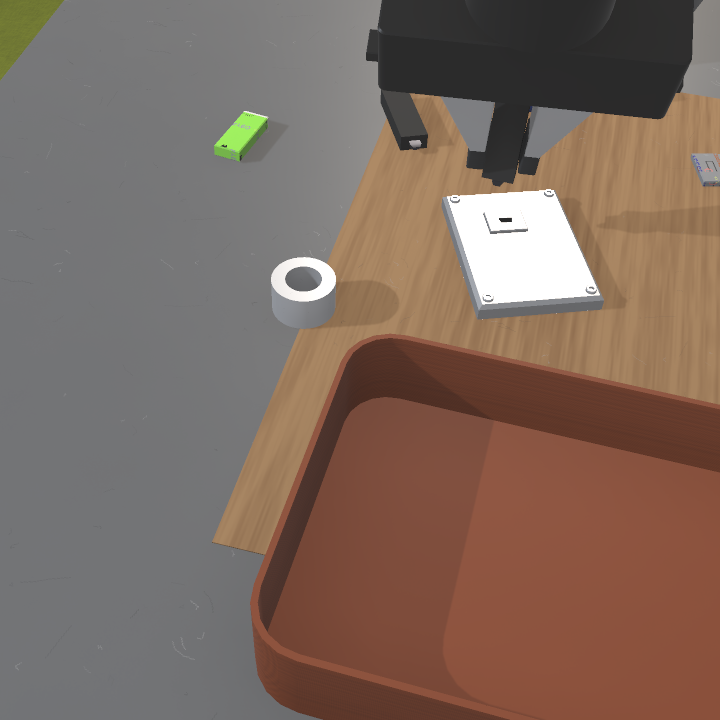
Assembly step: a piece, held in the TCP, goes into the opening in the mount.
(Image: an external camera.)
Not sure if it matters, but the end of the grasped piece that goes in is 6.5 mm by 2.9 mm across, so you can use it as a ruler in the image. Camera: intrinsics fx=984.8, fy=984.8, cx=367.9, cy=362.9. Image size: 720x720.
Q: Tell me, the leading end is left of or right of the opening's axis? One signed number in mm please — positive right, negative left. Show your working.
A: Leading end at [496, 185], opening at [505, 220]
Gap along the axis ≈ 23.6 mm
Pushed straight in, it lands at [490, 221]
Its miss has a component of 14.7 px left
Scale that way ≈ 1.93 px/mm
Offset = 14.7 / 1.93 = 7.6 mm
So: -7.6
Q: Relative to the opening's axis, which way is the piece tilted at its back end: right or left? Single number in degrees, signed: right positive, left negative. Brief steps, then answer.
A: Leading end at [496, 185]
30 mm back along its center line: [507, 133]
If it were straight, that would be at [505, 134]
The difference has a component of 1.2 px right
At about 2.09 px/mm, that's 1.2 / 2.09 = 0.6 mm
Its back end leans asin(0.6 / 30) = 1° that way, so its leading end points left
So: 1
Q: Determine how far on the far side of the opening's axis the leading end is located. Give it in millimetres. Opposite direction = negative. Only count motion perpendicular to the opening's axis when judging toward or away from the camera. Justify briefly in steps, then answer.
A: Leading end at [496, 185], opening at [505, 220]
Gap along the axis ≈ 23.6 mm
Pushed straight in, it lands at [490, 221]
Its miss has a component of 3.9 px towards the camera
Scale that way ≈ 1.21 px/mm
Offset = 3.9 / 1.21 = 3.2 mm
So: -3.2
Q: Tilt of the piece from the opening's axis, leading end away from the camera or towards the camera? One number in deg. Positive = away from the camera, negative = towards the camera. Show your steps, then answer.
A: If it were straight, the piece would be seen about 53° from end-on
It's seen about 55° from end-on
Its back end leans 55 - 53 = 2° away from the camera, so its leading end points towards the camera
So: -2
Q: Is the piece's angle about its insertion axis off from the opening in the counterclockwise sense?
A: No.
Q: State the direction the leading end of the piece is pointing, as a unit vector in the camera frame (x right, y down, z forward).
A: [-0.07, 0.69, 0.72]
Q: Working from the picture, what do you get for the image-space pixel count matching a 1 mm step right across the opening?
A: 1.9
